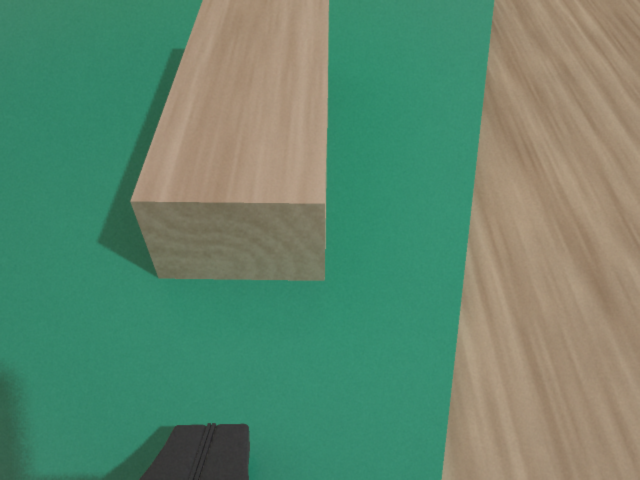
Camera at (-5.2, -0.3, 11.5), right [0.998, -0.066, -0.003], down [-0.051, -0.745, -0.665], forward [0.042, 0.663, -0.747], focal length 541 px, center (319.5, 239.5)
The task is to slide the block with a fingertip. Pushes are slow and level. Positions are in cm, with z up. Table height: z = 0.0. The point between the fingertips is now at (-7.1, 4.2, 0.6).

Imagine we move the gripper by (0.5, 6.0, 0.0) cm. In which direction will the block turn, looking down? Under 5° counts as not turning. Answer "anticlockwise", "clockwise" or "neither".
neither
